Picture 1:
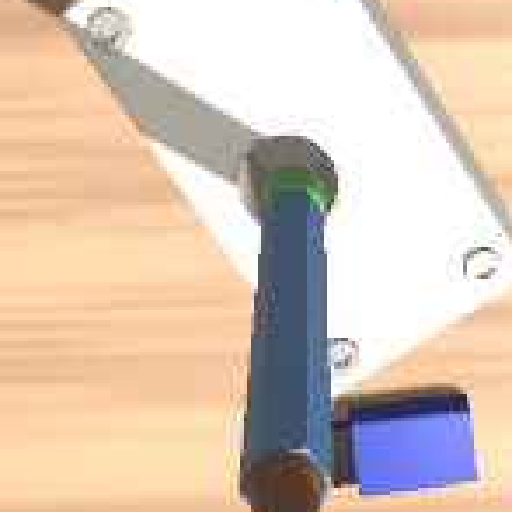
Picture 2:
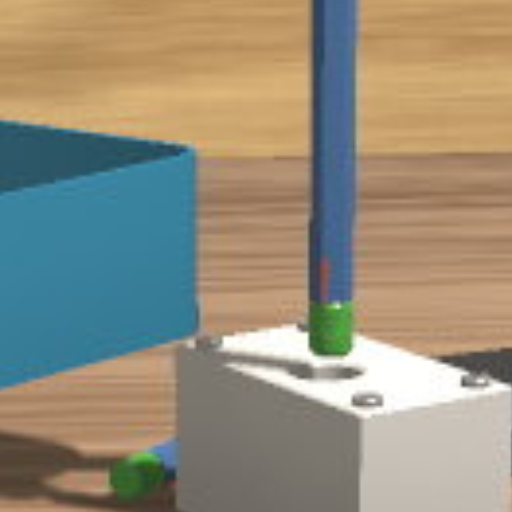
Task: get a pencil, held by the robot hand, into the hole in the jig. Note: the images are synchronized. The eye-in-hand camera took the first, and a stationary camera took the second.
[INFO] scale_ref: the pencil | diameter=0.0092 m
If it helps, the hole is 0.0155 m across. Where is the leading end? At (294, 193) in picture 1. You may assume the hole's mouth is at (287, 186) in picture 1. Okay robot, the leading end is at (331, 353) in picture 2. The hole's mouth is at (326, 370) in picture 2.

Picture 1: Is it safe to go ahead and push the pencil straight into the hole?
Yes. It's lined up and straight, so guide it straight in.
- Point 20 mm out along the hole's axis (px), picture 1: (285, 226)
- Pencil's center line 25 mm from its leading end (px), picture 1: (292, 246)
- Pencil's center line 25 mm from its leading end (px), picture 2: (332, 236)
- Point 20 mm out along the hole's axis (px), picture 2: (326, 277)
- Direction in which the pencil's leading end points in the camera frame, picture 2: [0.04, 0.94, 0.33]
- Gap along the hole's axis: 4 mm
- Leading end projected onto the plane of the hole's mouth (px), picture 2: (331, 370)
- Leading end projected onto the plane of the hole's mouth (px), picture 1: (294, 186)
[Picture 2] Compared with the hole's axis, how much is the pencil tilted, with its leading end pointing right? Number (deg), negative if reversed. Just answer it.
0
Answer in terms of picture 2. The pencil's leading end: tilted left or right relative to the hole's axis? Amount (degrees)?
0°
